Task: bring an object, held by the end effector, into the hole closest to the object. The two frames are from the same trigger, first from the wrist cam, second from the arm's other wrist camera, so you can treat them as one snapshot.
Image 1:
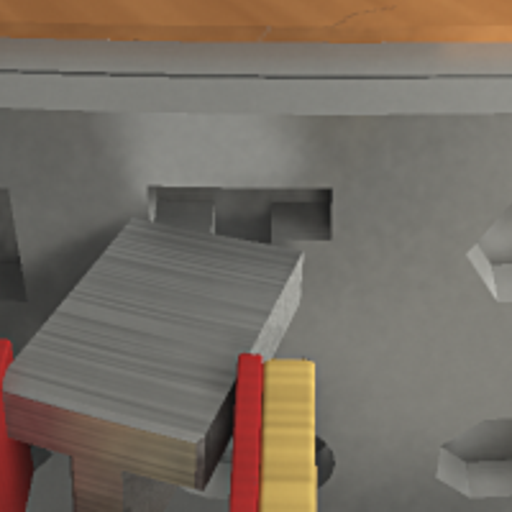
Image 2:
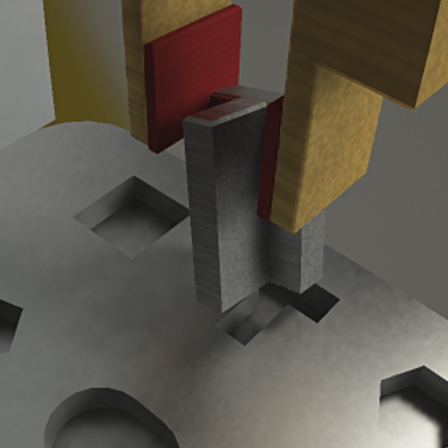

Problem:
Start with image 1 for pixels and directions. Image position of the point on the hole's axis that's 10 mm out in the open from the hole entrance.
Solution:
(236, 327)
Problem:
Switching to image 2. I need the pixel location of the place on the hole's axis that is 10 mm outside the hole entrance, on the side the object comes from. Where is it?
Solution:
(271, 260)
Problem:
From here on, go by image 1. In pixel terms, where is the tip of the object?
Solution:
(215, 304)
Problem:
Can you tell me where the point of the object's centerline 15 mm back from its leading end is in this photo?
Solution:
(160, 393)
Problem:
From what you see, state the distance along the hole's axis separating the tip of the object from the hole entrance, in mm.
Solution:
4.5
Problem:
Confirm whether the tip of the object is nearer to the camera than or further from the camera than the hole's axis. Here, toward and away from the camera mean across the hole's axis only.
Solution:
further
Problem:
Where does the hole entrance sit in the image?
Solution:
(241, 255)
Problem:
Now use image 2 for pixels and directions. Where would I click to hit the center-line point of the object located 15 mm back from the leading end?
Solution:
(243, 196)
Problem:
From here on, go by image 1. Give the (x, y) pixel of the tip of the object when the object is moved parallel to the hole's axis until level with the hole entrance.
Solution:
(218, 273)
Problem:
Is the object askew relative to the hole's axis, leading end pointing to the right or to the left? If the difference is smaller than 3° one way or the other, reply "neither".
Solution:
right
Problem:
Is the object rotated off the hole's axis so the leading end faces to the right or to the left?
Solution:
right
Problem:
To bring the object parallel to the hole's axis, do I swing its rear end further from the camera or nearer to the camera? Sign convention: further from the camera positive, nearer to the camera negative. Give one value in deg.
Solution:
9.8
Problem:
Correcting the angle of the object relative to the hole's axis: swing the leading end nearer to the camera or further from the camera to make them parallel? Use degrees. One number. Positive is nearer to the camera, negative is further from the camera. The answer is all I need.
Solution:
9.8
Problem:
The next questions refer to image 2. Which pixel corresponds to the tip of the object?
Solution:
(246, 285)
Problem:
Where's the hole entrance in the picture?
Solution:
(265, 302)
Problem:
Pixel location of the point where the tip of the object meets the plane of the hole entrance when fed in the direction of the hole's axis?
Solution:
(244, 303)
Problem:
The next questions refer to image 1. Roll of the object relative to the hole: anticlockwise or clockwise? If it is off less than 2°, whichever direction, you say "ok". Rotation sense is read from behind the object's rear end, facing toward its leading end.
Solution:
ok
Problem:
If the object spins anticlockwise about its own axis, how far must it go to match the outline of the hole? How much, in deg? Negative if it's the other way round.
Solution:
1.3
